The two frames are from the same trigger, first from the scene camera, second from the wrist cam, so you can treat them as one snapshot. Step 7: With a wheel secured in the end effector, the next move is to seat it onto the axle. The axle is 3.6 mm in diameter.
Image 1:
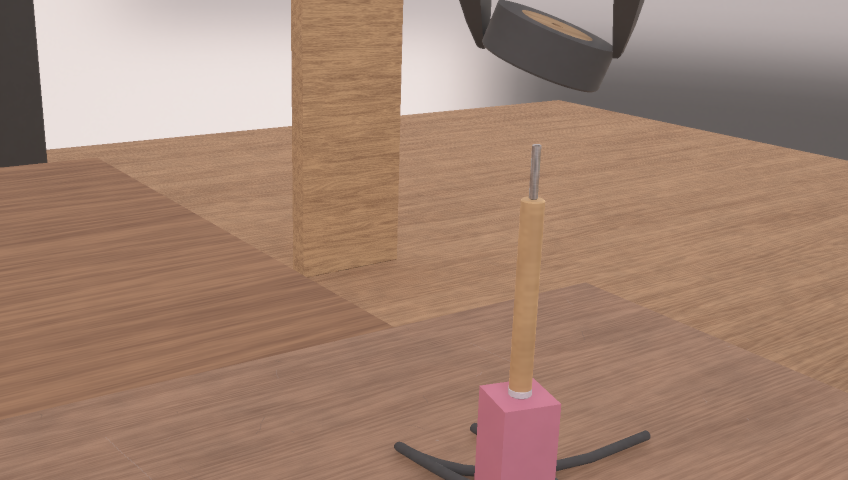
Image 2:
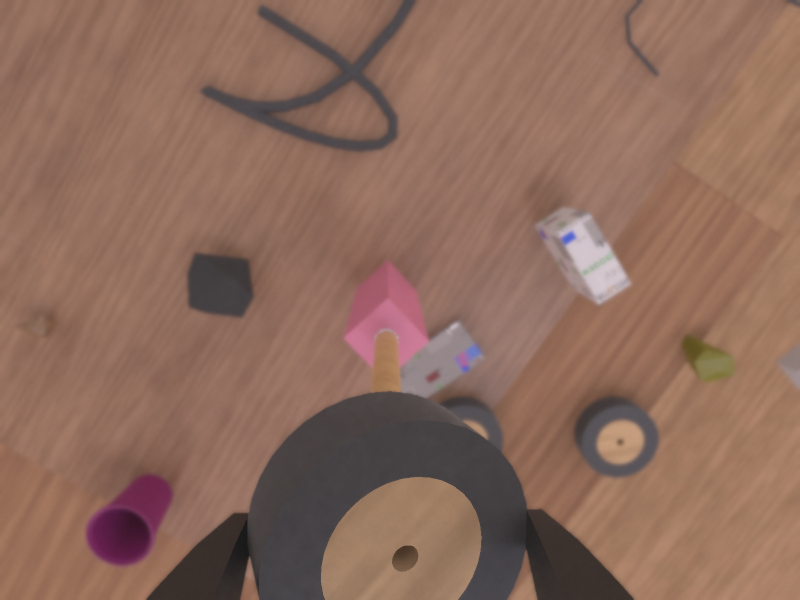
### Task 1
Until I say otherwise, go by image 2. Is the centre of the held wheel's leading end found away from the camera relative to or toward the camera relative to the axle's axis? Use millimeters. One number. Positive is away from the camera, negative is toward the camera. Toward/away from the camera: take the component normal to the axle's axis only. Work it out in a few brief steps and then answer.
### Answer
Image 2: leading end at [373, 510], axle at [385, 460]
Image 1: leading end at [539, 66], axle at [536, 144]
Let g be the gap along the axis, d the offset away from image 2's camera, and s the offset to the right in image 2
s ≈ -2.3 mm
In image 2 it looks 9.2 mm out along the axis: 0.46 g + 0.89 d + 0.02 s = 9.2
In image 1 it looks 29.2 mm out along the axis: 0.98 g - 0.19 d - 0.05 s = 29.2
Solving: g = 28.8 mm, d = -4.5 mm
So: -4.5
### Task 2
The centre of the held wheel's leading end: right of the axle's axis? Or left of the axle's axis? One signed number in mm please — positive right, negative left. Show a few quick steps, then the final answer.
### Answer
Leading end at [373, 510], axle at [385, 460]
Gap along the axis ≈ 28.8 mm
Pushed straight on, it lands at [376, 442]
Its miss has a component of 9.7 px left
Scale that way ≈ 4.18 px/mm
Offset = 9.7 / 4.18 = 2.3 mm
So: -2.3
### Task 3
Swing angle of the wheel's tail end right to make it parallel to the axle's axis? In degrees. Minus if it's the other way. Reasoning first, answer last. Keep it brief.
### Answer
Leading end at [373, 510]
10 mm back along its center line: [391, 538]
If it were straight, that would be at [372, 542]
The difference has a component of 19.3 px right
At about 5.74 px/mm, that's 19.3 / 5.74 = 3.4 mm
Its tail end leans asin(3.4 / 10) = 20° that way, so its leading end points left
So: -20
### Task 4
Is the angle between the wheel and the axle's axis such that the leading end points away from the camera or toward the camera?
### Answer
Away
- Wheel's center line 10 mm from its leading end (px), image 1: [550, 41]
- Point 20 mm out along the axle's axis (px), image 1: [540, 91]
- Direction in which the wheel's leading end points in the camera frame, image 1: [-0.36, 0.86, 0.36]
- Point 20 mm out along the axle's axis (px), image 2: [385, 506]
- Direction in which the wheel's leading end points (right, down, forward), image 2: [-0.36, -0.16, 0.92]
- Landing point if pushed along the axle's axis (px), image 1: [534, 141]
